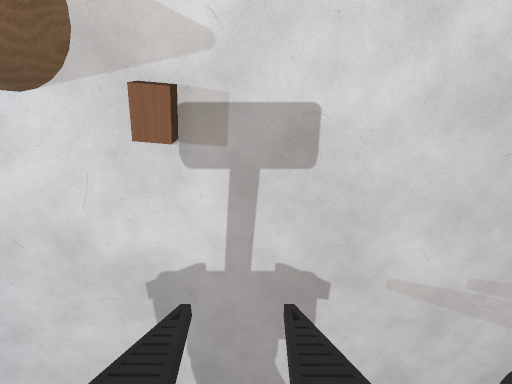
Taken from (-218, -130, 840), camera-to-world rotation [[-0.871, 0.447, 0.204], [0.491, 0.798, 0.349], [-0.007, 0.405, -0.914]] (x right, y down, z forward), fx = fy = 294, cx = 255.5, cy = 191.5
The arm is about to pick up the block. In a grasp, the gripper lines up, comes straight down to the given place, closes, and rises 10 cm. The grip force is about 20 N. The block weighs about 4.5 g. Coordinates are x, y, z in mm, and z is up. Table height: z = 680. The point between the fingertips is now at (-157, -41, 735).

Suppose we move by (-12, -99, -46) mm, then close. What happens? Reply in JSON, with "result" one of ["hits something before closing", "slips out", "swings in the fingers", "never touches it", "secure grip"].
{"result": "secure grip"}

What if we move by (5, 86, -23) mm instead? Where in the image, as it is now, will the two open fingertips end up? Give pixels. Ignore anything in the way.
(267, 372) and (334, 372)

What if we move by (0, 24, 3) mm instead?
(218, 347) and (307, 348)

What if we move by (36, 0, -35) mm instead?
(154, 287) and (226, 287)

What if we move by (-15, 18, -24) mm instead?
(240, 288) and (319, 288)
